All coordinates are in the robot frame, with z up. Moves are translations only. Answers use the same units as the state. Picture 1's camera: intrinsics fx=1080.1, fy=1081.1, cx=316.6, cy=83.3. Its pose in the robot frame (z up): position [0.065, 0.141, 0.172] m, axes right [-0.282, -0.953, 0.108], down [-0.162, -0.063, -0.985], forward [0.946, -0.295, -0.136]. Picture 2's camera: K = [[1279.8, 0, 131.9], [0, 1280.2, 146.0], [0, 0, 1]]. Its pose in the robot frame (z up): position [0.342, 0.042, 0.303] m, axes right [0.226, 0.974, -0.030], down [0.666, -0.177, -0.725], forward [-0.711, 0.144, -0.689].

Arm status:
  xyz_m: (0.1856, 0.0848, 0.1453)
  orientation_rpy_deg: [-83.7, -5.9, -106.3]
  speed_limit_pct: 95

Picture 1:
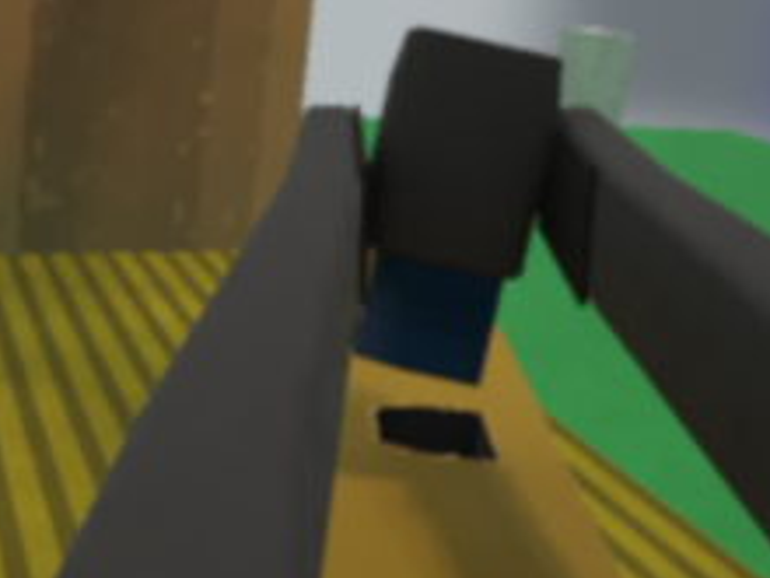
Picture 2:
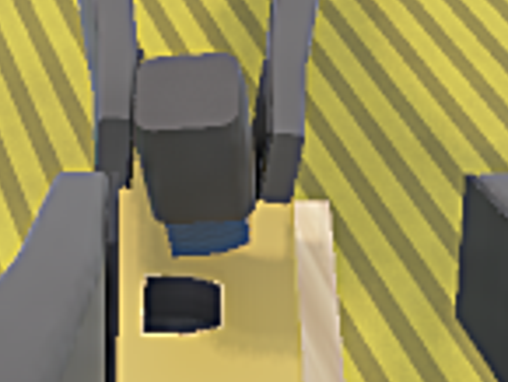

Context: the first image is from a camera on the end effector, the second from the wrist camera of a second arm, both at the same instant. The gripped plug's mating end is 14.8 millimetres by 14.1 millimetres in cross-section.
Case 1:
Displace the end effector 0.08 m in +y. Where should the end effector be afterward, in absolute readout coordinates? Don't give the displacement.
(0.1856, 0.1648, 0.1453)
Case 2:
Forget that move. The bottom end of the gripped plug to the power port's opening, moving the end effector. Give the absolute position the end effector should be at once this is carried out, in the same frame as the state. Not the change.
(0.1928, 0.0770, 0.1322)
